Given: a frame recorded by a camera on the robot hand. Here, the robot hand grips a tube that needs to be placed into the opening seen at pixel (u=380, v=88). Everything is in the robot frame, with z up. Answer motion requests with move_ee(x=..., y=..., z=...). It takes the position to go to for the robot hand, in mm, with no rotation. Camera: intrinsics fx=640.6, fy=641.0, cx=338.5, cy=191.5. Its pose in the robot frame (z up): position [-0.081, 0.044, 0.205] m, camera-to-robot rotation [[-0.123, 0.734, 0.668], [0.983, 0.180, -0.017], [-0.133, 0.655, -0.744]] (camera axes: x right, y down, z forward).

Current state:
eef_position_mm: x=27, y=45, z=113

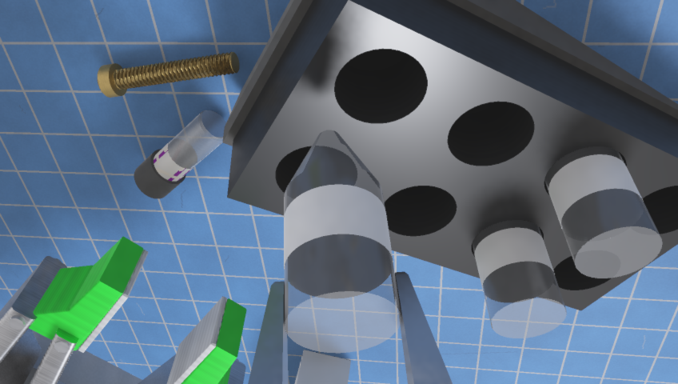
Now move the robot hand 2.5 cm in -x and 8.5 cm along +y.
move_ee(x=2, y=130, z=113)

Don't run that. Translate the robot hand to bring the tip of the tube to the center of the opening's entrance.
move_ee(x=18, y=56, z=98)
